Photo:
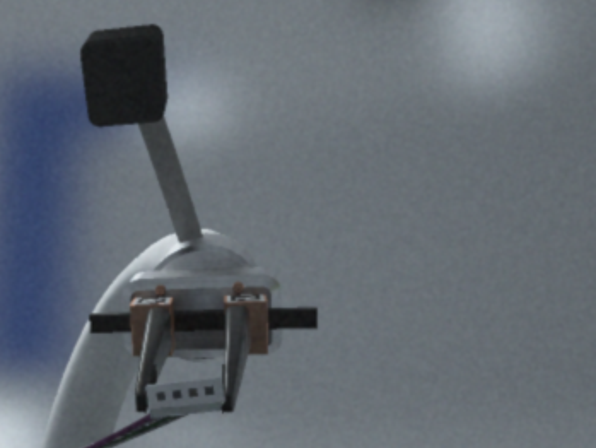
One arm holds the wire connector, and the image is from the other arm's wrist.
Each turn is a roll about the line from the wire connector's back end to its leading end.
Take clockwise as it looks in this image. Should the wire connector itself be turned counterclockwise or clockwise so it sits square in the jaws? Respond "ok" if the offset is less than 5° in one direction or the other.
Clockwise

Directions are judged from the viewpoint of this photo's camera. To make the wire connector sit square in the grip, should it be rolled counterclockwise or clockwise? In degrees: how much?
Clockwise, 7°

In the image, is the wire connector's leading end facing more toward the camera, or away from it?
Toward
